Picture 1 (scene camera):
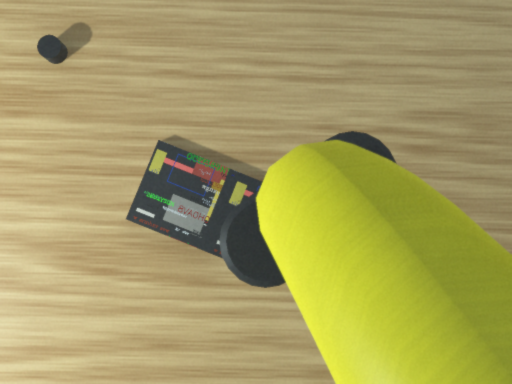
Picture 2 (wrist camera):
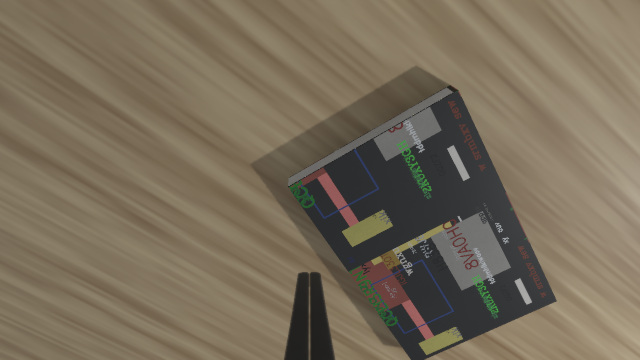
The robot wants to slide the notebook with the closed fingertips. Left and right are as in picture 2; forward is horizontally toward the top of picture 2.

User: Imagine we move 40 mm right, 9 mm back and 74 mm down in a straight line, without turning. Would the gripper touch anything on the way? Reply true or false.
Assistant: false
